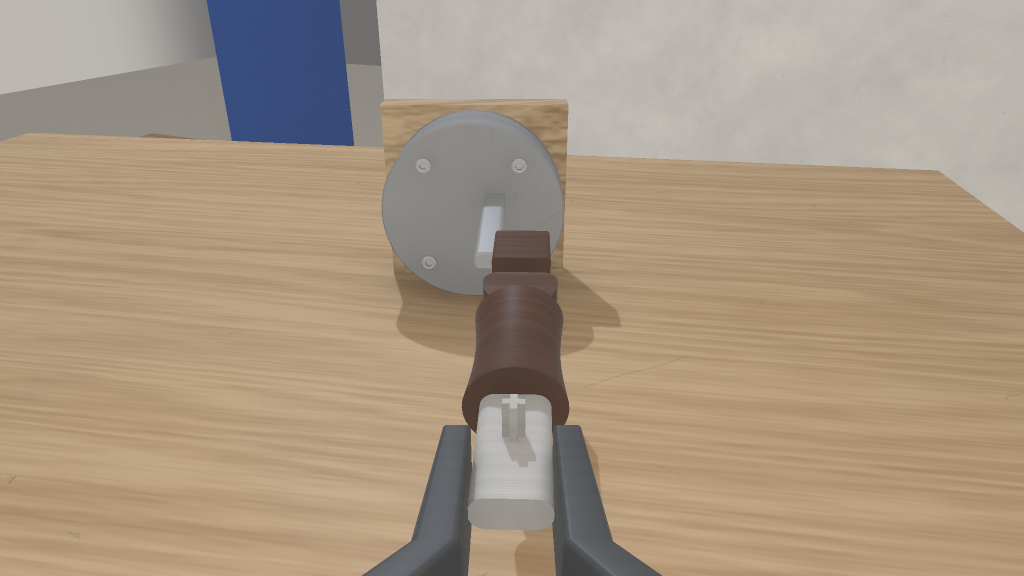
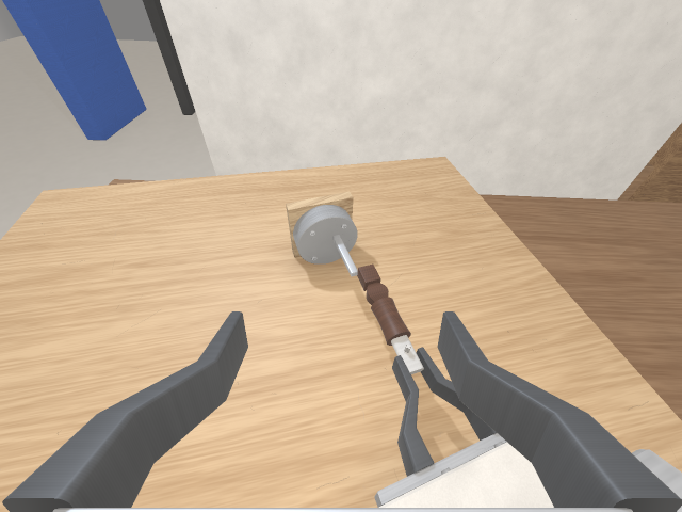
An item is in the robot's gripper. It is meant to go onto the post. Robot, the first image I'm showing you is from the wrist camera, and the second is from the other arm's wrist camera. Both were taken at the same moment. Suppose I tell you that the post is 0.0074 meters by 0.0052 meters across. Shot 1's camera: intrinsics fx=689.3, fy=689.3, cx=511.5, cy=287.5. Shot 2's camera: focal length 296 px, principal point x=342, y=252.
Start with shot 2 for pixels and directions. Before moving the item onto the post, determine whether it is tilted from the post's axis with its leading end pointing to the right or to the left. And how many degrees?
right, 2 deg

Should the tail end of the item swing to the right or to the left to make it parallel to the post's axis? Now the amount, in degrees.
right, 2 deg

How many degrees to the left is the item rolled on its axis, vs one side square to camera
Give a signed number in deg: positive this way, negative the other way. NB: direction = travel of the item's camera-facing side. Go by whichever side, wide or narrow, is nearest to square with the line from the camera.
-21

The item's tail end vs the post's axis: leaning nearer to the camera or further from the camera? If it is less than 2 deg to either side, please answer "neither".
neither

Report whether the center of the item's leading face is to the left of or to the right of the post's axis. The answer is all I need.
right
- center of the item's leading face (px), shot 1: x=522, y=251
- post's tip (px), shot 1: x=488, y=261
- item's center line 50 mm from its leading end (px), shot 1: x=517, y=353
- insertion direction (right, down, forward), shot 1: [0.01, -0.44, 0.90]
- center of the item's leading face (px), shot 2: x=365, y=269
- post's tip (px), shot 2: x=354, y=274
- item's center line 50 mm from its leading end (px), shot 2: x=388, y=317
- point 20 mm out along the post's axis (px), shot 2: x=363, y=292
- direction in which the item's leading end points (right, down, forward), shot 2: [-0.32, -0.71, 0.63]
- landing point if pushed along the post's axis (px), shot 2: x=364, y=269
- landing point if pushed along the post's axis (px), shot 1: x=522, y=250

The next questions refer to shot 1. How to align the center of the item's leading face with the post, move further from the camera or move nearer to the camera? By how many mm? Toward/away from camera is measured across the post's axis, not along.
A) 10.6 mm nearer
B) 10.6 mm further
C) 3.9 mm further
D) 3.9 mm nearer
C

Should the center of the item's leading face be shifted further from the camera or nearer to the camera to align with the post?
further
